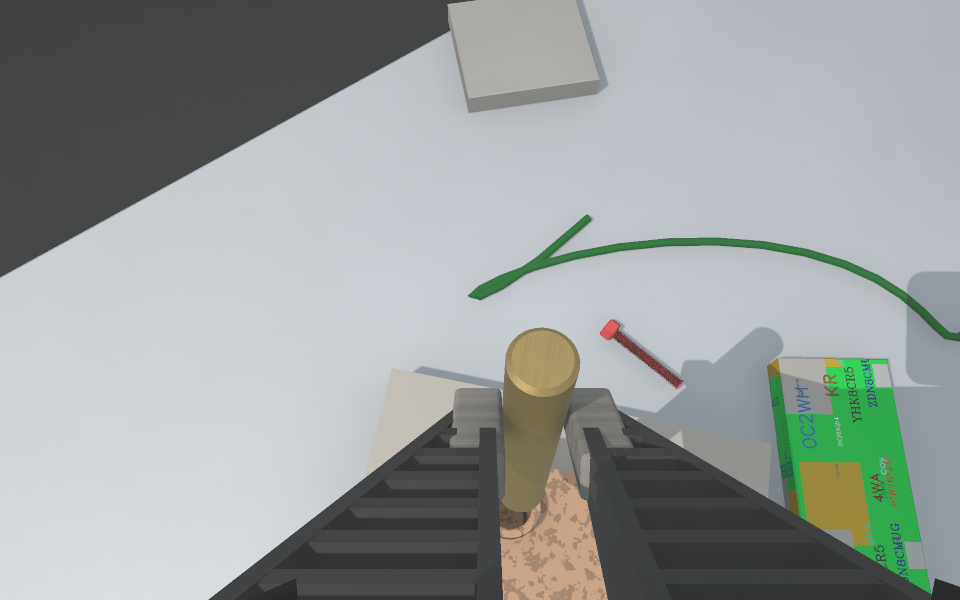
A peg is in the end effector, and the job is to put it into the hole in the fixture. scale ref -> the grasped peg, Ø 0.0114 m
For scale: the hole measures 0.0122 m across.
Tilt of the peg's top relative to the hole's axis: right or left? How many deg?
left, 1 degree
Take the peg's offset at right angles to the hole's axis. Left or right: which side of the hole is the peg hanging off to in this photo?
right
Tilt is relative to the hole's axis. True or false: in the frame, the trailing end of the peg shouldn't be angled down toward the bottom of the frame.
False
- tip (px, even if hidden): [520, 489]
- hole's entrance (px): [510, 506]
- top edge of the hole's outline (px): [510, 484]
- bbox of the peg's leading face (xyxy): [501, 470, 539, 508]
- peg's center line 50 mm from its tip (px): [531, 424]
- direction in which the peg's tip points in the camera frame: [0.00, 0.46, 0.89]
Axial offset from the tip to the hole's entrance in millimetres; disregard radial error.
Can't tell exactly from nearly end-on: probably 15 to 39 mm. A side view would settle it.
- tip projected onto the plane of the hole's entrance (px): [513, 504]
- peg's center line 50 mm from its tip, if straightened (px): [539, 451]
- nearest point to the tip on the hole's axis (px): [517, 491]
